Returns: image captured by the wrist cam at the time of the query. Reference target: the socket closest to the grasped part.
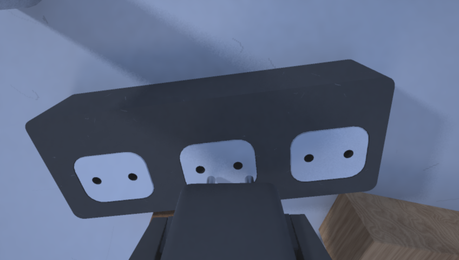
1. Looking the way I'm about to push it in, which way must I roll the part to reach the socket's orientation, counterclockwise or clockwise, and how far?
Counterclockwise, 6°.

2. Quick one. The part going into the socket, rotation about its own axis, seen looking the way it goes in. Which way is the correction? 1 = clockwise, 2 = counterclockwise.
2

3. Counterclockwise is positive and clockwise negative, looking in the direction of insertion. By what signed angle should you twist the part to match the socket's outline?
+6°

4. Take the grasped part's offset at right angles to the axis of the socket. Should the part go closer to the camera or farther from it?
Closer

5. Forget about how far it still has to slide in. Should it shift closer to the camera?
Yes

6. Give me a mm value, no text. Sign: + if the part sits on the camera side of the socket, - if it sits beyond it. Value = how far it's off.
-4.9

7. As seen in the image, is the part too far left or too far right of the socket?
Too far right

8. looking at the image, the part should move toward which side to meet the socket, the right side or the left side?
the left side

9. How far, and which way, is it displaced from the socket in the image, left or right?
5.7 mm right

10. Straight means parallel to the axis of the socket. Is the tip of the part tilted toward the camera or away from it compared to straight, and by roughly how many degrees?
Away from the camera, 3°
